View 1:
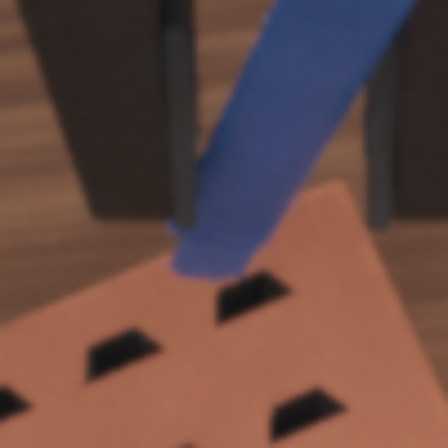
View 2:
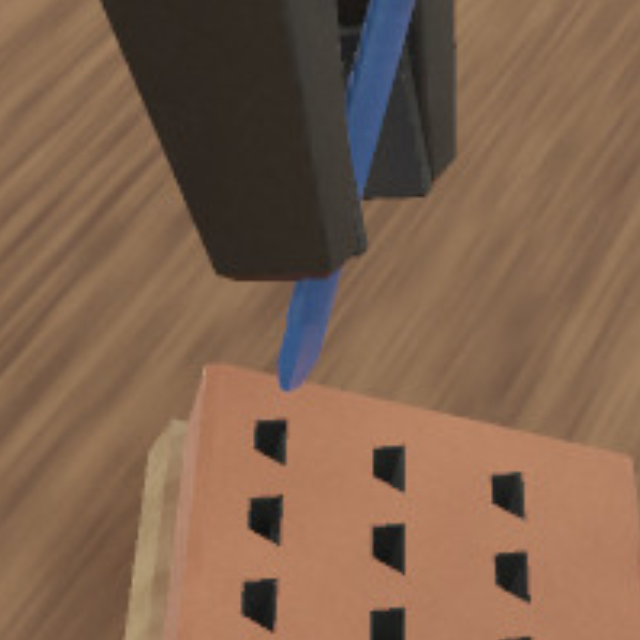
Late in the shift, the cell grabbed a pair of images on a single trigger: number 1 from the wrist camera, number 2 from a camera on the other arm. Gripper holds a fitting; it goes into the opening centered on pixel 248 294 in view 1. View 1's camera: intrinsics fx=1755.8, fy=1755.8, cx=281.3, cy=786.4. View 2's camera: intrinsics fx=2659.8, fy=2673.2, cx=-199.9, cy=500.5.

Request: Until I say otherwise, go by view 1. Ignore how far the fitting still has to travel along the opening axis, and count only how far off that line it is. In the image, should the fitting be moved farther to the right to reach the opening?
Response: Yes
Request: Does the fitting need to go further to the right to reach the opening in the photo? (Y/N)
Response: Y
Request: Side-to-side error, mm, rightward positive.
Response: -4 mm
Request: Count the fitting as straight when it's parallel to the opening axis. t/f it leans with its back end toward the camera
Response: false
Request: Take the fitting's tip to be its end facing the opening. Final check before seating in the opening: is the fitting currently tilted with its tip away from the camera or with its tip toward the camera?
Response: It is tilted with its tip 6.6° toward the camera.
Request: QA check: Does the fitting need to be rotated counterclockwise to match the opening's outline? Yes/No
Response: Yes
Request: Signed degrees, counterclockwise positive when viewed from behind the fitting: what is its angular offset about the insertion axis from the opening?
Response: -24.4
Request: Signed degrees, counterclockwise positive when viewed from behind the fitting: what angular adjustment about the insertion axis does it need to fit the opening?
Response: +24.4
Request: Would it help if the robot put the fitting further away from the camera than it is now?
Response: Yes
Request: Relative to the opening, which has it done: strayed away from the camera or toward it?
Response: toward
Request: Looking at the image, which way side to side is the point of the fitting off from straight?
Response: Left
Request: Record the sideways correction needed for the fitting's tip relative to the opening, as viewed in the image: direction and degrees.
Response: Right, 18.1°
